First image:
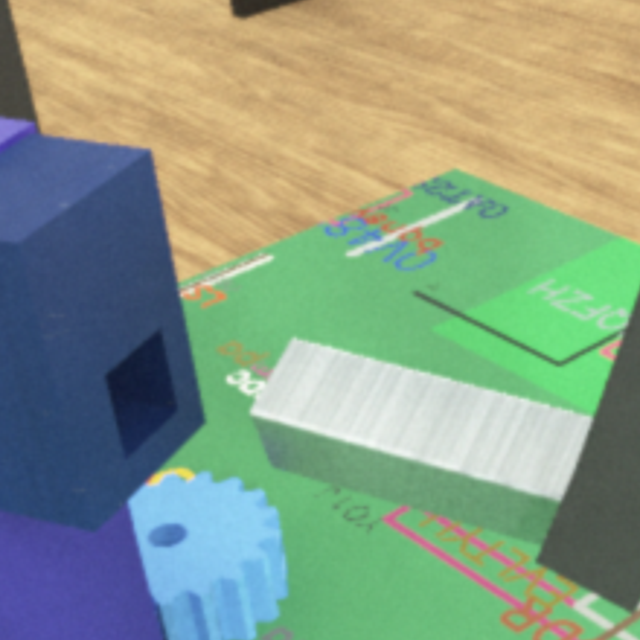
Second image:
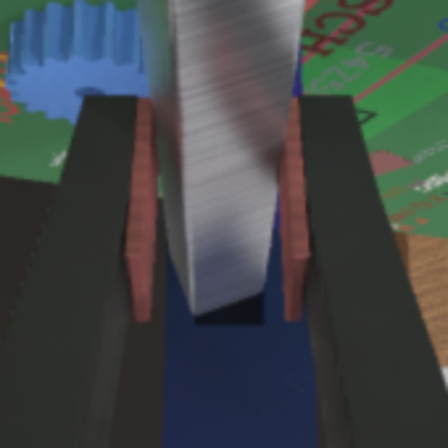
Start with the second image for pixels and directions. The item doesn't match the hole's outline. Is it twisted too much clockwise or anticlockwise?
anticlockwise
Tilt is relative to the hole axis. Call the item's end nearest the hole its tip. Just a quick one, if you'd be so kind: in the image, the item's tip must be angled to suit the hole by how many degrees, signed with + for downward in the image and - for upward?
-5°
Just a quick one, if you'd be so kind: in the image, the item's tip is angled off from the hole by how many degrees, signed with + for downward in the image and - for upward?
+5°
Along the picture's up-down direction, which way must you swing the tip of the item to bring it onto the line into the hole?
Upward
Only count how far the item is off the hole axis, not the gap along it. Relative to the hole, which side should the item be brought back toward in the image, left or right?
Right
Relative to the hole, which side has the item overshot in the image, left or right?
Left
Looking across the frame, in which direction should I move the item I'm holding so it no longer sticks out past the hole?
To the right.
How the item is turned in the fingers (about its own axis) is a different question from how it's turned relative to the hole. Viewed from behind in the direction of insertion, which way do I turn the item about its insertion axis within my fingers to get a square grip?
Clockwise
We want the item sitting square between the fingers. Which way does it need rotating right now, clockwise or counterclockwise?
It needs rotating clockwise, by 20°.
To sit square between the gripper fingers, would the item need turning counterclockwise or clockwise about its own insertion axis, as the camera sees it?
Clockwise
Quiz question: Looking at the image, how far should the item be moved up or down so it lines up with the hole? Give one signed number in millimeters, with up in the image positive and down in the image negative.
+0.9 mm
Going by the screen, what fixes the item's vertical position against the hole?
Bring it higher
